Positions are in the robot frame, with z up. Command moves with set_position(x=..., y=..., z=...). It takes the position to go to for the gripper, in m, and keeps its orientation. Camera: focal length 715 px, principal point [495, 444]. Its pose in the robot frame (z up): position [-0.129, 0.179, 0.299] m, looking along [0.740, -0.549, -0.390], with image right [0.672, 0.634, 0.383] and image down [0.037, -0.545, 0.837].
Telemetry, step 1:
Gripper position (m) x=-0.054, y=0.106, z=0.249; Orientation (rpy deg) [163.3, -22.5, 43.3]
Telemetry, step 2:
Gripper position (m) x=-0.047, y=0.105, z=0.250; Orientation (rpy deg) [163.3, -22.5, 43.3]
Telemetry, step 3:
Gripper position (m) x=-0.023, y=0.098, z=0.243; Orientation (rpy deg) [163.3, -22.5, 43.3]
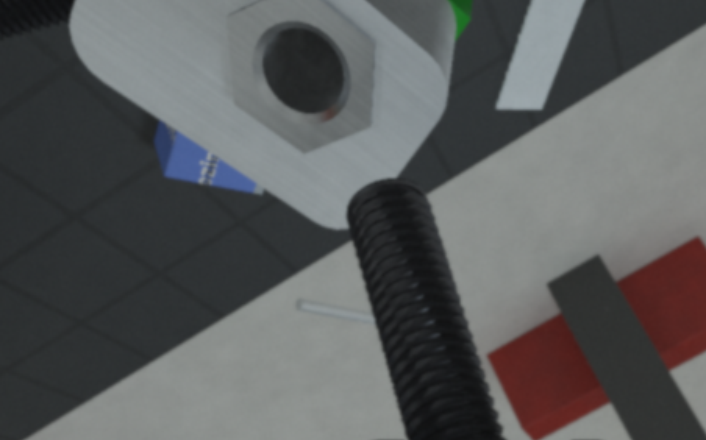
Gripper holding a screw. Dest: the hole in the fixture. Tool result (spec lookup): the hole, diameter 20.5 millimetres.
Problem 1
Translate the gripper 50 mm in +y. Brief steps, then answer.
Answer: Now at x=-0.023, y=0.098, z=0.243
Move by x=0.000, y=0.050, z=0.000
x: -0.023 + 0.000 = -0.023
y: 0.098 + 0.050 = 0.148
z: 0.243 + 0.000 = 0.243
Answer: set_position(x=-0.023, y=0.148, z=0.243)

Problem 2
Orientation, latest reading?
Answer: [163.3, -22.5, 43.3]

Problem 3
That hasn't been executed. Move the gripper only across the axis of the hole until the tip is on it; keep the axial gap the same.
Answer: set_position(x=-0.048, y=0.096, z=0.229)
